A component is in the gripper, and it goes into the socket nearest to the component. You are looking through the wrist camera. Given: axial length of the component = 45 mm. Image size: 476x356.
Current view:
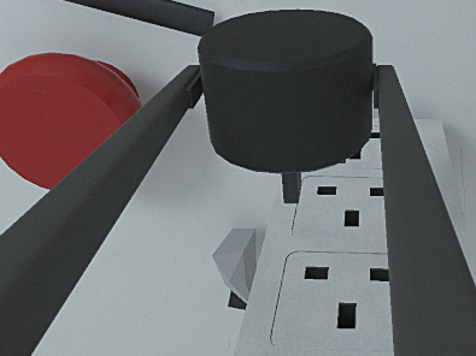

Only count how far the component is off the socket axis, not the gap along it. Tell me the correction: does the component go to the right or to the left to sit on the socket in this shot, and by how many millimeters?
To the right, 15.3 millimeters
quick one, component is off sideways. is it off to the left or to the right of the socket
to the left
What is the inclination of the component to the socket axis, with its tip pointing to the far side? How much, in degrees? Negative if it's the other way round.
0
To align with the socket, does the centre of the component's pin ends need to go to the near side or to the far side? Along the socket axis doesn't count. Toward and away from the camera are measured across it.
near side
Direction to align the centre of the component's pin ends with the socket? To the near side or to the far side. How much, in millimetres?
2.4 mm to the near side
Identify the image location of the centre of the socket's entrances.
[347, 296]
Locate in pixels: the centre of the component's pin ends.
[296, 179]
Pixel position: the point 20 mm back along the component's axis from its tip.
[292, 119]
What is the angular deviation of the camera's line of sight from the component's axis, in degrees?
55
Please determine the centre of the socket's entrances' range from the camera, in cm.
18.5 cm
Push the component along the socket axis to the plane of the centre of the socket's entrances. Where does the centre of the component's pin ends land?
[300, 292]
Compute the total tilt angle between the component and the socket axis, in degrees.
1
